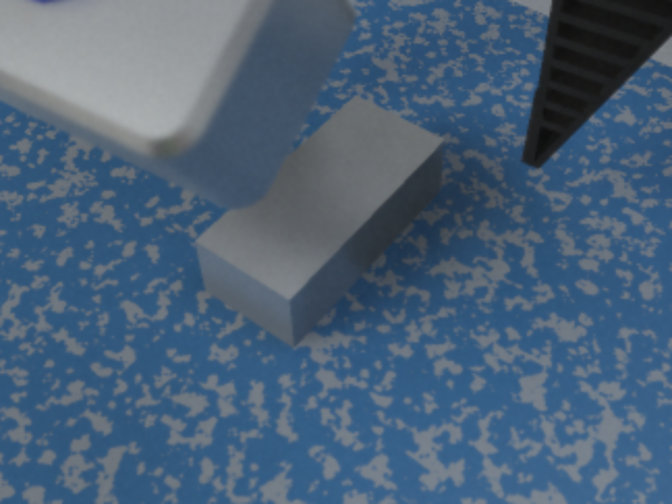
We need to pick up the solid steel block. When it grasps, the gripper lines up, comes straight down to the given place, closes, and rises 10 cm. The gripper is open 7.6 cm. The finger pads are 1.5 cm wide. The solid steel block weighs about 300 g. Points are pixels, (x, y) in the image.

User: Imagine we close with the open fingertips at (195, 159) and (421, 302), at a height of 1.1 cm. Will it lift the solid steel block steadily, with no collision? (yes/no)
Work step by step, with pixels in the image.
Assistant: Way in: clear.
The fingers overlap it by 1.0 cm from their tips.
Width at the pads: 2.8 cm
Once gripped, the pads press on it head-on.
Weight: about 300 g
Center of mass: (326, 214), 0.8 cm horizontally from the middle of where it's gripped
The pads can hold that.
Answer: yes
